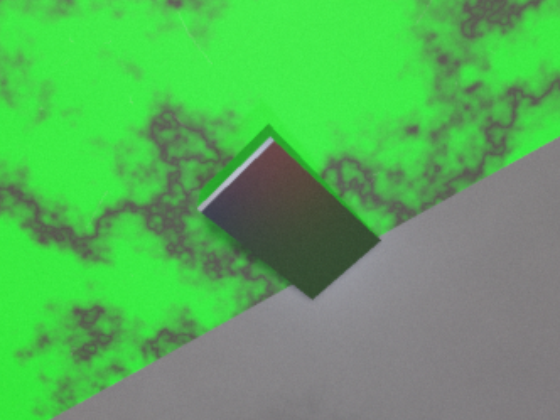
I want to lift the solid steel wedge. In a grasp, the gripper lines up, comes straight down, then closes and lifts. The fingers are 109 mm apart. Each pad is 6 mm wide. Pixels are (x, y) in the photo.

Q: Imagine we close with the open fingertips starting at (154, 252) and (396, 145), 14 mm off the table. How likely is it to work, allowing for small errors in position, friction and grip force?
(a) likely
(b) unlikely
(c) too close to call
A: c
